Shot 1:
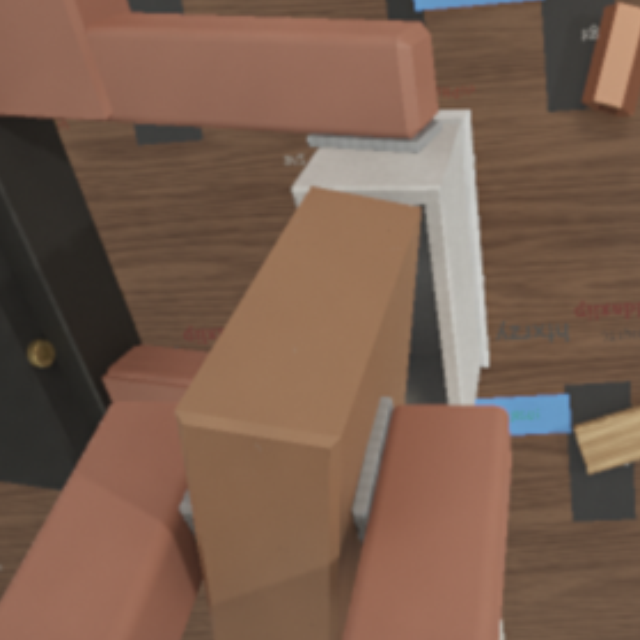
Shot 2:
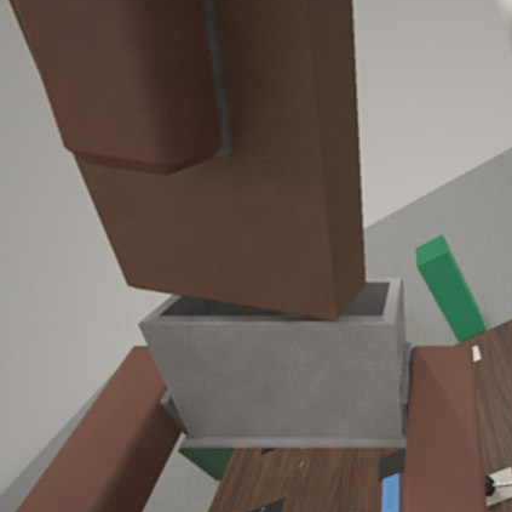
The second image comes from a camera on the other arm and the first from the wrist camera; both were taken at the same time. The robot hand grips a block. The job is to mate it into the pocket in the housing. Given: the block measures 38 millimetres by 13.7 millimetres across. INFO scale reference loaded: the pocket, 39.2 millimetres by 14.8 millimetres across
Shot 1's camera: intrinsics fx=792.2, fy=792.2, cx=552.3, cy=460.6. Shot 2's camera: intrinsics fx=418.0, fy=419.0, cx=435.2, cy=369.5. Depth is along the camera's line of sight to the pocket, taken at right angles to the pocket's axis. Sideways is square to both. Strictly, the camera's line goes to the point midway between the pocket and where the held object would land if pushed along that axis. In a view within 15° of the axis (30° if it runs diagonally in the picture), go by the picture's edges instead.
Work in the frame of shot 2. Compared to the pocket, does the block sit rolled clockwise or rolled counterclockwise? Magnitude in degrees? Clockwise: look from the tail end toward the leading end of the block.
11.9° clockwise
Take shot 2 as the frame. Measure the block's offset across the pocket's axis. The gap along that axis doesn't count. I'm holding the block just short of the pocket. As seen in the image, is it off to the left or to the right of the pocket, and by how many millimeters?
To the left, 4.9 mm
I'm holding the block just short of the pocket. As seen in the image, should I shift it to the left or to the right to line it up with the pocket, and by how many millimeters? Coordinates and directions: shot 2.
To the right, 4.9 mm
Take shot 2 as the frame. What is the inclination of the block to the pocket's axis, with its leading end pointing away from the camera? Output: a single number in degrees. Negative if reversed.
3.0
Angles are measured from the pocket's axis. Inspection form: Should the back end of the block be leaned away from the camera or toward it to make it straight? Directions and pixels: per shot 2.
The back end should be leaned 3.0° away from the camera.
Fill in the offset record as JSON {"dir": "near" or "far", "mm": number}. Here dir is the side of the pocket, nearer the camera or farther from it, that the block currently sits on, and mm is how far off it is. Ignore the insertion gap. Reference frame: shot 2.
{"dir": "near", "mm": 0.9}
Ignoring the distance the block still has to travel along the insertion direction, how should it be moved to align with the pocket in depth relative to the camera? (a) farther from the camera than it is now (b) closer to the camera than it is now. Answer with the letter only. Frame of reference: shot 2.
a
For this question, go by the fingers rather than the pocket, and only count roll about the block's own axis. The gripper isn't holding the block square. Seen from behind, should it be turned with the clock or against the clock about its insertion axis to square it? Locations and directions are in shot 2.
It should be turned against the clock.
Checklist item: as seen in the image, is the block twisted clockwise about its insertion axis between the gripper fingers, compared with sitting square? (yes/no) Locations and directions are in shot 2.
Yes
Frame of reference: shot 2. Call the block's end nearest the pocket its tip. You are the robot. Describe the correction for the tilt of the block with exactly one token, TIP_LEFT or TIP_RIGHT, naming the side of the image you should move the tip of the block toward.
TIP_RIGHT
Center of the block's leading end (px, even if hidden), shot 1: (363,320)
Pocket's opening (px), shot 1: (390,334)
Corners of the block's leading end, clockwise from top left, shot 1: (319,189), (416,209), (398,424), (320,411)
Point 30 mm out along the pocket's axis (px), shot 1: (349,465)
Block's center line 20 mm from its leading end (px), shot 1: (329,409)
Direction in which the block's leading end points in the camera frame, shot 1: [0.03, -0.68, 0.73]
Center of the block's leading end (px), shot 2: (252,288)
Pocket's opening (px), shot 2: (283,297)
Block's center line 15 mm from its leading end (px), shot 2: (232,201)
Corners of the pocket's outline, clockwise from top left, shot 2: (158,315), (198,281), (390,281), (382,315)
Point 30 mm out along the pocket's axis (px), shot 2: (241,110)
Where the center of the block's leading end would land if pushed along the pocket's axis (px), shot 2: (256,304)
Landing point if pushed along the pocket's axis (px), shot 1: (367,310)
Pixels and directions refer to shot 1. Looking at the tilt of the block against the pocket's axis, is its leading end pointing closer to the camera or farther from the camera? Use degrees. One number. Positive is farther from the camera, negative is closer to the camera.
-3.7
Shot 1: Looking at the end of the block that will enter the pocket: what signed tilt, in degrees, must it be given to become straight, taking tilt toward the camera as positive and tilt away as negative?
-3.7°
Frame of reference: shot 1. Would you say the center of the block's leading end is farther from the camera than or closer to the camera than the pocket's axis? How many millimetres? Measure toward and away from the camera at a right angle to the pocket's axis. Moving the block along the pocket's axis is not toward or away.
2.6 mm closer
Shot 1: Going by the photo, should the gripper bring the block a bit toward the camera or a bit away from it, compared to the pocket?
A bit away from the camera, 2.6 mm.
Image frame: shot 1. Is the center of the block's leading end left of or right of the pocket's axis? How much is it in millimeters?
4.2 mm left
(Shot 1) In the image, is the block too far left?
Yes
